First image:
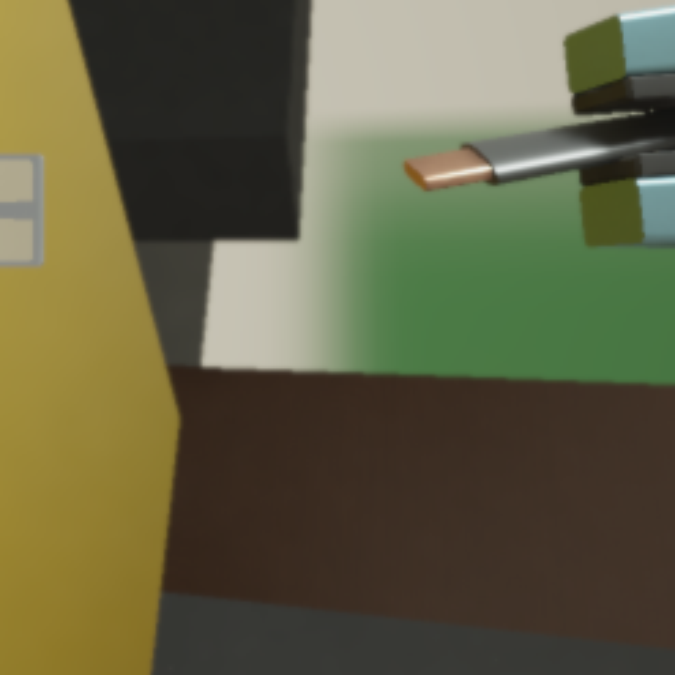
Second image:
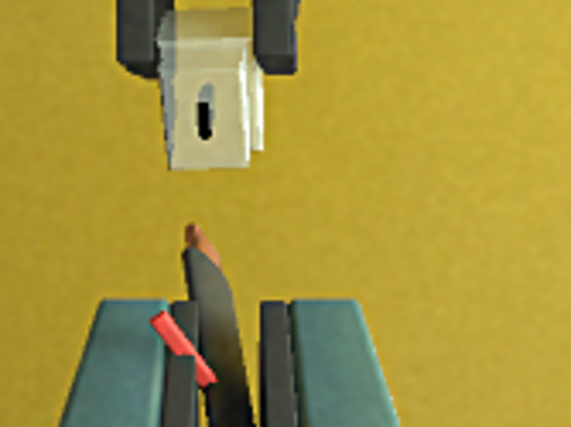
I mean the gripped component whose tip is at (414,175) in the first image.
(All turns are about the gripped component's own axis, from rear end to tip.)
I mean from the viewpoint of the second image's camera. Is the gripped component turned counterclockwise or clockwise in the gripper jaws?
Counterclockwise
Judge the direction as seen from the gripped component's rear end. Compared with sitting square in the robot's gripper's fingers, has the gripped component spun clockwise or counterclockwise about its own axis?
Counterclockwise
